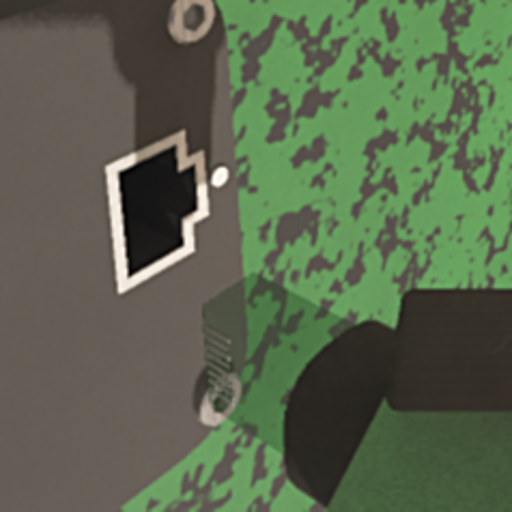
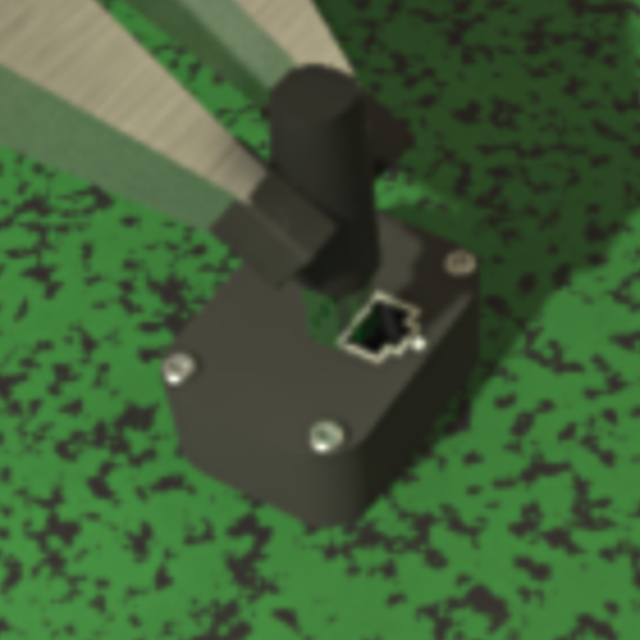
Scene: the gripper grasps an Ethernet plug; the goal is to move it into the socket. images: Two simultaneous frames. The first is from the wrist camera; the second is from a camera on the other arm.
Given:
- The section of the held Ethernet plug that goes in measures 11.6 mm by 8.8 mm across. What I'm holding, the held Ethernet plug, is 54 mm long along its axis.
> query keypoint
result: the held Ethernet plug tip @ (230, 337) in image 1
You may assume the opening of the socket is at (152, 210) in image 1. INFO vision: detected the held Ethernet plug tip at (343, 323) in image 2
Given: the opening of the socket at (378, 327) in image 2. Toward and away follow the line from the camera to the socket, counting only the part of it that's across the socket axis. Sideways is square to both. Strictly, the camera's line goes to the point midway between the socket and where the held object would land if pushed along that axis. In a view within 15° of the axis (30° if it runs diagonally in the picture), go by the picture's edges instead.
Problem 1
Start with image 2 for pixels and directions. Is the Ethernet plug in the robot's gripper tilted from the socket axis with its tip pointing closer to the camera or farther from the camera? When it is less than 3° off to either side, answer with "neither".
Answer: neither

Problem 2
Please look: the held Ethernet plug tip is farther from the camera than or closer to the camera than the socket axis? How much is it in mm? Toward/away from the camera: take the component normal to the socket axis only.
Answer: closer, 8.3 mm

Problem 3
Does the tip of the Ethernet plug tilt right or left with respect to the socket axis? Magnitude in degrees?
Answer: 0°

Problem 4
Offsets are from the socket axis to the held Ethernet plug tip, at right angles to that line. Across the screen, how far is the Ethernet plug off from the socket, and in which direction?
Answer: 6.1 mm to the left
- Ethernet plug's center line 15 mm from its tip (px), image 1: (337, 399)
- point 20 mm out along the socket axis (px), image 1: (284, 276)
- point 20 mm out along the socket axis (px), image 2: (371, 253)
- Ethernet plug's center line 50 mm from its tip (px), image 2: (316, 112)
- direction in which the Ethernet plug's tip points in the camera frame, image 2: [0.08, 0.51, 0.86]
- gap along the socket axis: 11.5 mm
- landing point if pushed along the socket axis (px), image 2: (347, 364)
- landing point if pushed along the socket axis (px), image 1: (159, 297)

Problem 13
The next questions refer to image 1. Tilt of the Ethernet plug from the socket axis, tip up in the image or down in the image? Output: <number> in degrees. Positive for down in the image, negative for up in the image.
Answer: 0

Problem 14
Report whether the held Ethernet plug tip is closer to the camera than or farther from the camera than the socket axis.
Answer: farther

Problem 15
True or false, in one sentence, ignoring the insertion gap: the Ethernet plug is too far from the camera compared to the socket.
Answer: True, it is too far from the camera.
